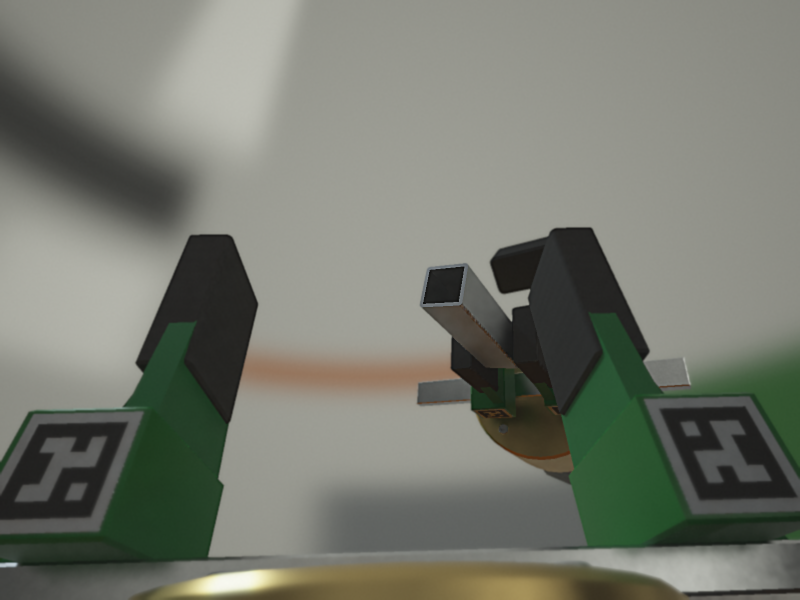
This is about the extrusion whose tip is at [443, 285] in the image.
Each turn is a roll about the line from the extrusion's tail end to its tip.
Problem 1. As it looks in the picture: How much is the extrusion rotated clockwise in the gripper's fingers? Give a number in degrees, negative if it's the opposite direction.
8
